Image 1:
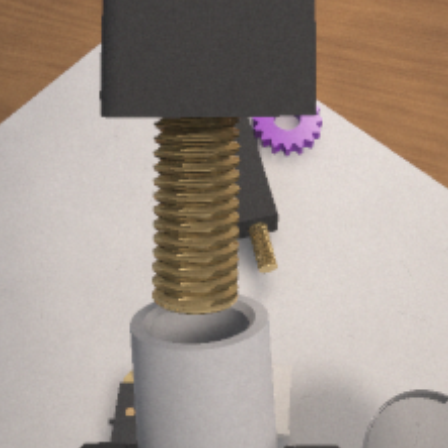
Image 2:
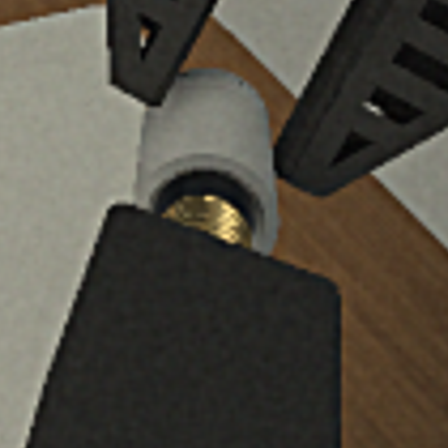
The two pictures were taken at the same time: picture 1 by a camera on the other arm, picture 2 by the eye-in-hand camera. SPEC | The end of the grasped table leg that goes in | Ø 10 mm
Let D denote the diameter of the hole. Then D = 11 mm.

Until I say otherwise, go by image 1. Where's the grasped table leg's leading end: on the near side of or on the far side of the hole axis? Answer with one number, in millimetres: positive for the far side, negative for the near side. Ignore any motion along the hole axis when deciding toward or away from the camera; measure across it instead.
0.8
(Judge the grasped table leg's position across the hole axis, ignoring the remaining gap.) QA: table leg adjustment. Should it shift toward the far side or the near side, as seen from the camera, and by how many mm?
Near side, 0.8 mm
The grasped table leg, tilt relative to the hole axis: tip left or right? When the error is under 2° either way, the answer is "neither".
left
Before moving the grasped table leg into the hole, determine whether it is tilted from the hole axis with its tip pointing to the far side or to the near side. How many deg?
1° to the far side
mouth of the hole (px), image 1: (199, 317)
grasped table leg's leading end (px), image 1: (195, 297)
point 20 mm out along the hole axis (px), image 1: (187, 139)
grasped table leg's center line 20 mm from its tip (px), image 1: (197, 121)
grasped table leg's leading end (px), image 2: (203, 237)
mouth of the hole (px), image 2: (204, 220)
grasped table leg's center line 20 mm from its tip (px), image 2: (188, 332)
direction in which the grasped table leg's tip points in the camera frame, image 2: [0.19, -0.24, 0.95]
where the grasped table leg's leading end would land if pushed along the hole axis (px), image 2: (203, 228)
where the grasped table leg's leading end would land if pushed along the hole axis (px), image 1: (196, 315)
